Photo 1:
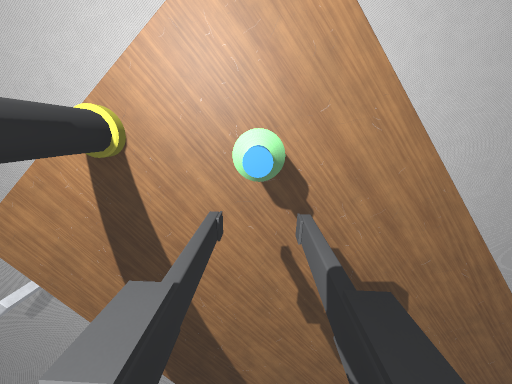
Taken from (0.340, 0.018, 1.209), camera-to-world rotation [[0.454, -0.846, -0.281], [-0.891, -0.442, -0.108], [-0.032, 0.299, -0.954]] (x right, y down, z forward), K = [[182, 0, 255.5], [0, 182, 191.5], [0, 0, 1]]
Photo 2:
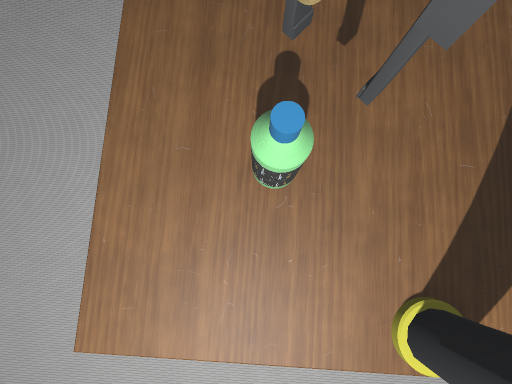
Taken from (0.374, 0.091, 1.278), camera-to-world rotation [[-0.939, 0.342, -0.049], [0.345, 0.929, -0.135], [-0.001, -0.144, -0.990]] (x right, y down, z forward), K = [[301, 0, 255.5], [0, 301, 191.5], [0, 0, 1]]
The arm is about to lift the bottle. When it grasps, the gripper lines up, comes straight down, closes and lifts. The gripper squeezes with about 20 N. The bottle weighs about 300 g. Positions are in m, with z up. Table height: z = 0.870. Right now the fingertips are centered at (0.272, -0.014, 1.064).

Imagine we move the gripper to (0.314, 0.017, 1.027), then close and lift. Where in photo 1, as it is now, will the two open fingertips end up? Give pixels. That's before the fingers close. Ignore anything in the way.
(218, 158) and (284, 160)

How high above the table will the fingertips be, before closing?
0.157 m

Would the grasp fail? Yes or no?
No

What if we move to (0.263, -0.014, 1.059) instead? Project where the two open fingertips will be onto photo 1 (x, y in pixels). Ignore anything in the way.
(220, 227) and (290, 229)

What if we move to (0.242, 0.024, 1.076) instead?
(164, 238) and (241, 240)
